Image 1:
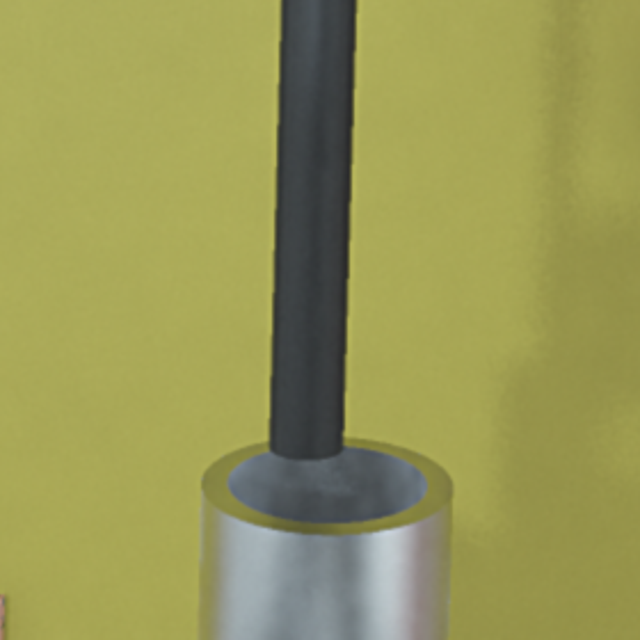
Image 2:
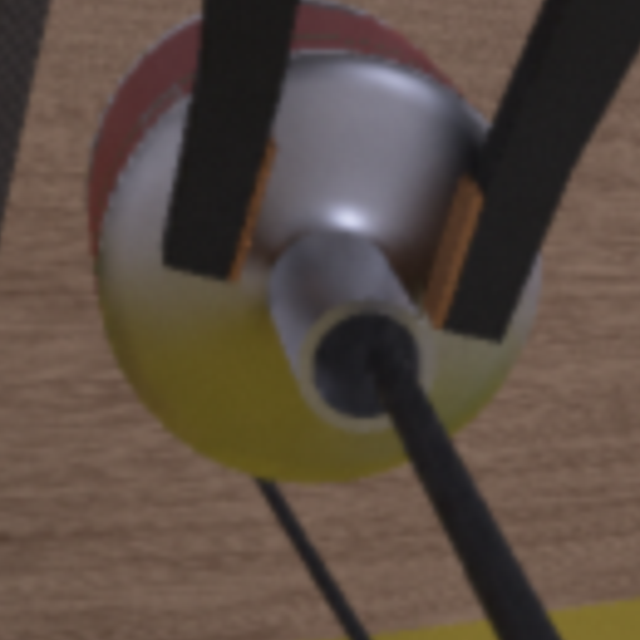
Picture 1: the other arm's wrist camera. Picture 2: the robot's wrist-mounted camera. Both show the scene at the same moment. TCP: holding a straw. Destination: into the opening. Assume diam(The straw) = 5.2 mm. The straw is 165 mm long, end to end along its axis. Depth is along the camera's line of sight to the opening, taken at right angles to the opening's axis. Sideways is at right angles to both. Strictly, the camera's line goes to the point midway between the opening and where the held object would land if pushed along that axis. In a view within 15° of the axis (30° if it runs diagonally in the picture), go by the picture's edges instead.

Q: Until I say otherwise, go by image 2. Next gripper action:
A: It's lined up and straight, so slide it straight in.
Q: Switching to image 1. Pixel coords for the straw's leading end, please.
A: (306, 446)
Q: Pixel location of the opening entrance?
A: (327, 481)
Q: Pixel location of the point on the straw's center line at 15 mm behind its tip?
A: (312, 229)
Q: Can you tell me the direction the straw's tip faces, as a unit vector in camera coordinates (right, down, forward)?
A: [-0.03, 1.00, 0.06]
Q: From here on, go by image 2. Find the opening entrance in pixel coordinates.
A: (366, 366)
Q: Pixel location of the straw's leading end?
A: (386, 364)
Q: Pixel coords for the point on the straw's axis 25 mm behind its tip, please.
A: (423, 437)
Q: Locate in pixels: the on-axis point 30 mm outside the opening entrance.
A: (410, 454)
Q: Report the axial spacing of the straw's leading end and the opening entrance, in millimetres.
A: 3
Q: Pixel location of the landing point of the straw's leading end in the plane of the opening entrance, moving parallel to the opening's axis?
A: (382, 356)
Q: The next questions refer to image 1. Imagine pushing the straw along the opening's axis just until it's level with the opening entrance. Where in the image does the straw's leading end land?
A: (305, 490)
